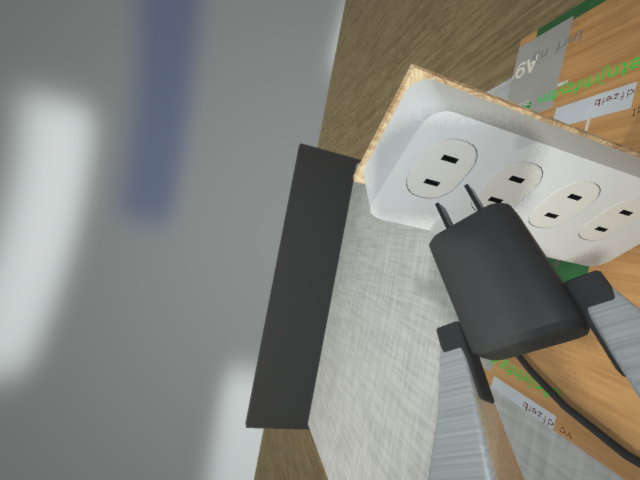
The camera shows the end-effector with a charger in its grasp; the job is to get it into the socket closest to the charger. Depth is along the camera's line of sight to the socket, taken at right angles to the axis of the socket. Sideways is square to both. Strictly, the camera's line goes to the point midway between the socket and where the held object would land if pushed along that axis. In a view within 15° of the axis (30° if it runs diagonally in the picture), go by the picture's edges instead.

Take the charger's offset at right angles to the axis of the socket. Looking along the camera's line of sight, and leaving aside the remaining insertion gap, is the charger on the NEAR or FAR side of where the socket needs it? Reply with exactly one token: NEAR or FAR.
FAR
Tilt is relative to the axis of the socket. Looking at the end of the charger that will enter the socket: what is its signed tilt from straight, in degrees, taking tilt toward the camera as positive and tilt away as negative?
6.4°
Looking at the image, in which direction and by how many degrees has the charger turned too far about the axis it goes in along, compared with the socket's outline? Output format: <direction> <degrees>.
clockwise 24.5
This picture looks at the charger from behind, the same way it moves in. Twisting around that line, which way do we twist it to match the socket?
Counterclockwise.
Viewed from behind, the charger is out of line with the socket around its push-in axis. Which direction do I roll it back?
Counterclockwise
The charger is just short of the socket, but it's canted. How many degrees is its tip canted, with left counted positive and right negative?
+2.0°
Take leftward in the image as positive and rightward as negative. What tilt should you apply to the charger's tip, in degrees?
-2.0°
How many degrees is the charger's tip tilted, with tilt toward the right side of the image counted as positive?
-2.0°
